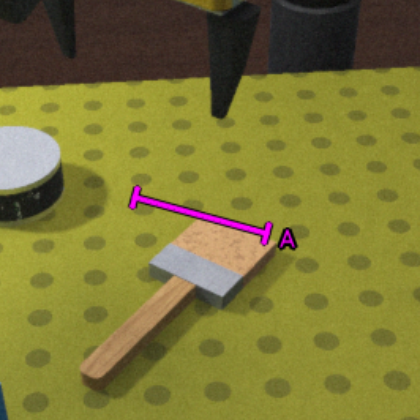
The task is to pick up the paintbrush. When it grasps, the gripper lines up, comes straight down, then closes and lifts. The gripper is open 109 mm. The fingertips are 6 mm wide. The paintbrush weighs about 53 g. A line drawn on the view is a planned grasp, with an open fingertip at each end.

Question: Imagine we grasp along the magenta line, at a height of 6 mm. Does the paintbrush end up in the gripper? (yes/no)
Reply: no
